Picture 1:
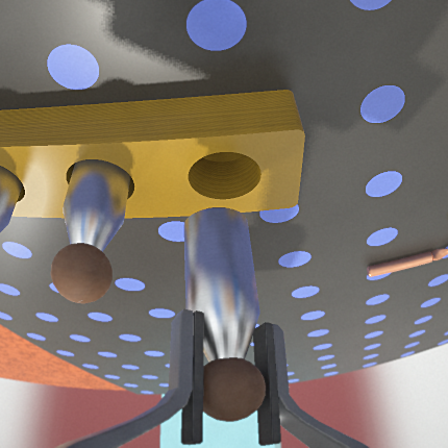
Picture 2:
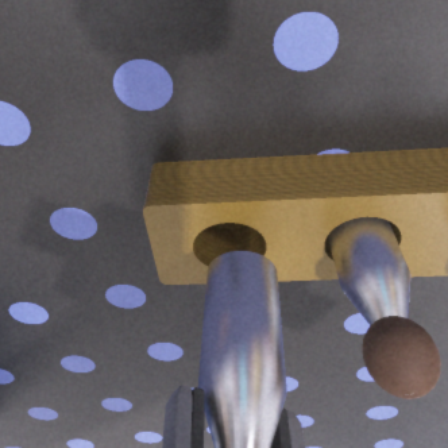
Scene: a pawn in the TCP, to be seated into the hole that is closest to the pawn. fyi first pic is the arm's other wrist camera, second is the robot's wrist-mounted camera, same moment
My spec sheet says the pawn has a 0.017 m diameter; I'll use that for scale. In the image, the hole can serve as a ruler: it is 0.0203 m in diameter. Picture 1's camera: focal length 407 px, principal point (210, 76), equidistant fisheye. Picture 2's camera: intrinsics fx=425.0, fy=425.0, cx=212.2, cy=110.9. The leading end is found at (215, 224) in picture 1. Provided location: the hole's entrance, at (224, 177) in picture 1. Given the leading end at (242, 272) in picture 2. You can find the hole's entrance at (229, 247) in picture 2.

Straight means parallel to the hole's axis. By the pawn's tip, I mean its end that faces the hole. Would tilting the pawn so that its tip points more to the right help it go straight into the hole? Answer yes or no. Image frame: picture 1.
yes
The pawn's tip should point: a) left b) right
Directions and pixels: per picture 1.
b
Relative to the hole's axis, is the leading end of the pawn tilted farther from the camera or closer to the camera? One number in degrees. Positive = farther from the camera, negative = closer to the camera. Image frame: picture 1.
-1.4
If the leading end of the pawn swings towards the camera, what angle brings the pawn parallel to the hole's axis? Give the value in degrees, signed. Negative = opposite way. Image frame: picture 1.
-1.4
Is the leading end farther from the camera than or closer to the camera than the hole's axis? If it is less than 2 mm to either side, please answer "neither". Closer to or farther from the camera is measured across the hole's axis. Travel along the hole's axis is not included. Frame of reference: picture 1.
Farther
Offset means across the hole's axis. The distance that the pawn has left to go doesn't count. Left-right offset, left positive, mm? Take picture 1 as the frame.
3.0 mm
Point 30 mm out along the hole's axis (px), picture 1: (230, 273)
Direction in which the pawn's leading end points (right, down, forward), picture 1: [-0.06, -0.59, 0.80]
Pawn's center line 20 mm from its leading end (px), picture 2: (242, 356)
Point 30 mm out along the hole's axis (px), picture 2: (231, 362)
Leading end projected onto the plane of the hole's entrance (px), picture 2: (240, 234)
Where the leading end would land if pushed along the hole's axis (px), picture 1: (214, 190)
